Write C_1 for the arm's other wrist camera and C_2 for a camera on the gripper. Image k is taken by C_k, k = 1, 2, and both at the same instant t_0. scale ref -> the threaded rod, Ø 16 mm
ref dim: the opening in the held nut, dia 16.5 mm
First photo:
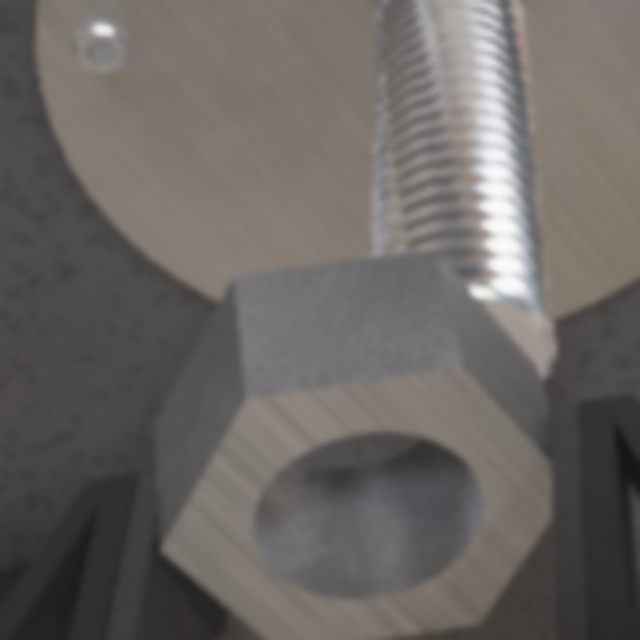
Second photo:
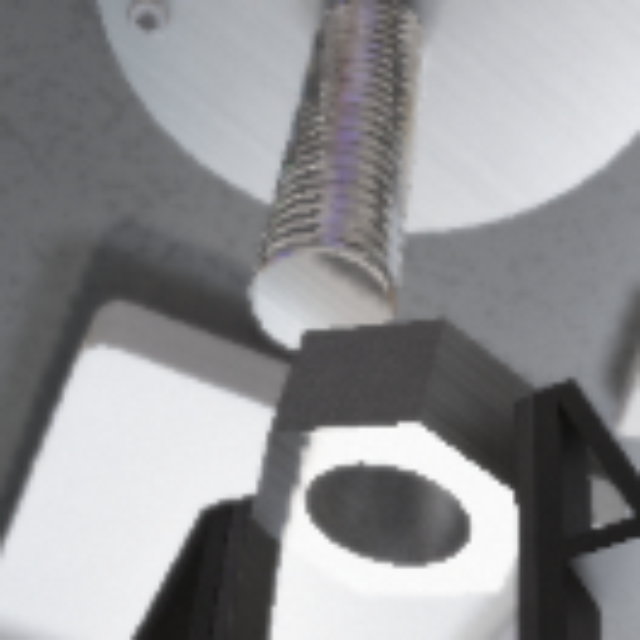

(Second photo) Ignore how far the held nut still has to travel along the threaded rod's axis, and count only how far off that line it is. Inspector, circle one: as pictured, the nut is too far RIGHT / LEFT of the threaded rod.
Right

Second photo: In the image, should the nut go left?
Yes

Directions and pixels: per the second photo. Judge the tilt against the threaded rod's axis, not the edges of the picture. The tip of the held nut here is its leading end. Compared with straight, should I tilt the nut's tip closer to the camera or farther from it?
Farther from the camera.

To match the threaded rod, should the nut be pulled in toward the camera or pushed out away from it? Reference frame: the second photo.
Pulled in

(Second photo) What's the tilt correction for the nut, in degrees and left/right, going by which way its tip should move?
7° left

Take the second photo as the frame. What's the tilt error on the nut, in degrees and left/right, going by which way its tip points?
7° right
